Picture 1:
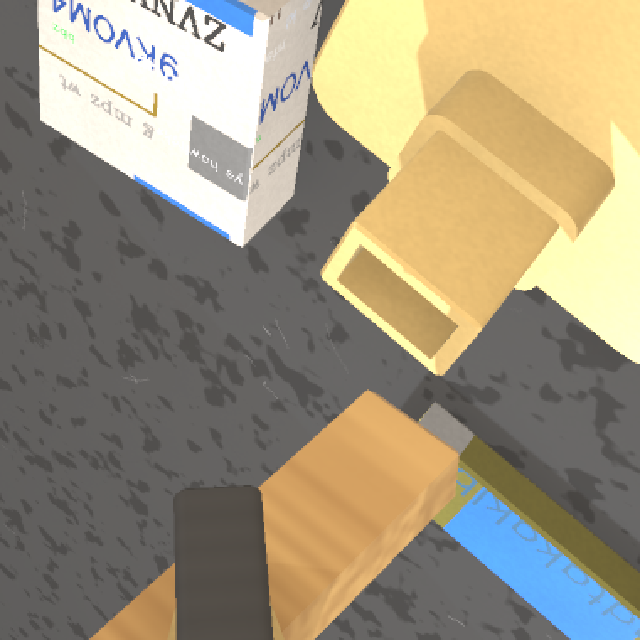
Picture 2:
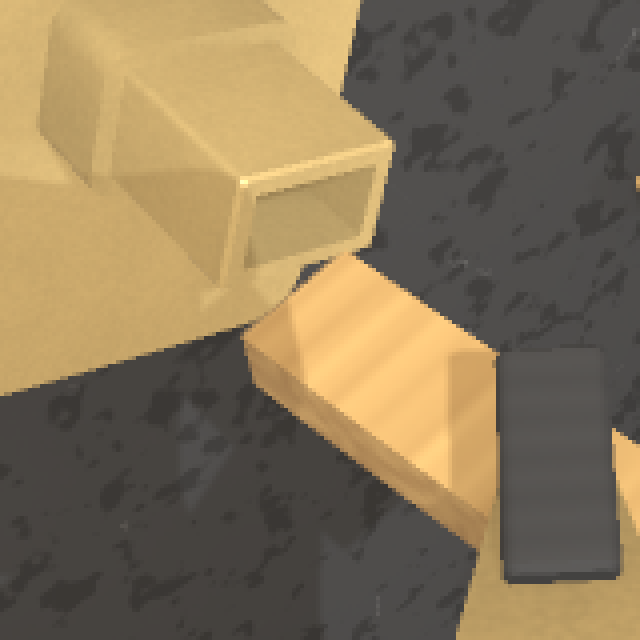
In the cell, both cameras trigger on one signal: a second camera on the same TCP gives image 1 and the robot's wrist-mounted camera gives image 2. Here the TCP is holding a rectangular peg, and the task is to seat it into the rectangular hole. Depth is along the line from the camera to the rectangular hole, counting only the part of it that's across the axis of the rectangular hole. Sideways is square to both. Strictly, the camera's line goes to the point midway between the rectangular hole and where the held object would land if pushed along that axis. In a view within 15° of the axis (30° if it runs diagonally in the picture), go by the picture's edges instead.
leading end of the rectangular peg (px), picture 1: (415, 437)
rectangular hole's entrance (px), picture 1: (395, 302)
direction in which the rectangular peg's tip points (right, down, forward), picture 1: [0.70, -0.42, 0.57]
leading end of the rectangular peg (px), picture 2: (293, 312)
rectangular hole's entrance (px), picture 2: (310, 216)
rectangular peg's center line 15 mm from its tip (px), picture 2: (441, 418)
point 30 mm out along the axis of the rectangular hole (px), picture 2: (559, 437)
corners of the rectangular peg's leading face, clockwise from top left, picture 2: (244, 331), (333, 257), (339, 293), (253, 366)
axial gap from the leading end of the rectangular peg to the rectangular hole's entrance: 10.1 mm
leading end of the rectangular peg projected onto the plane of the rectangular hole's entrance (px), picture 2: (217, 237)
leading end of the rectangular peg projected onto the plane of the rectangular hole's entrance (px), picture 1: (468, 367)
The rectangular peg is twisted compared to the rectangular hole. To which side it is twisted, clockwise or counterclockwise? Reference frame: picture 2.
Counterclockwise
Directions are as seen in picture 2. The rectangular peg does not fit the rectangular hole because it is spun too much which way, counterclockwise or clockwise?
counterclockwise
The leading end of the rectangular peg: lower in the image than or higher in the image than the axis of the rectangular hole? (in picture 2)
lower
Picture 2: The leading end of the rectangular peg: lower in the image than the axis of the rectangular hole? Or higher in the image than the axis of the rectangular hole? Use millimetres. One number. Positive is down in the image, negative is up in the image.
6.4
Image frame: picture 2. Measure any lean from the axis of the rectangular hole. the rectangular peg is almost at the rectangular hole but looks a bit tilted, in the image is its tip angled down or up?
its tip is angled down.
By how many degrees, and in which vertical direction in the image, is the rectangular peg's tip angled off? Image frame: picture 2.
7° down
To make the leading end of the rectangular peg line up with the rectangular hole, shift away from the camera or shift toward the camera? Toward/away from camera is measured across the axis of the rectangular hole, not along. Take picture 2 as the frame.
away
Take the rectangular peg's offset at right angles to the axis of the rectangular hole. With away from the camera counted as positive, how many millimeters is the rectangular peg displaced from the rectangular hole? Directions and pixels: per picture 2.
-6.9 mm
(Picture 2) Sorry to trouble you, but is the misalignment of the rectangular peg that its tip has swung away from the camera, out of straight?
No
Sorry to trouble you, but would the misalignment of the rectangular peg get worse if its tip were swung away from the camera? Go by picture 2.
No
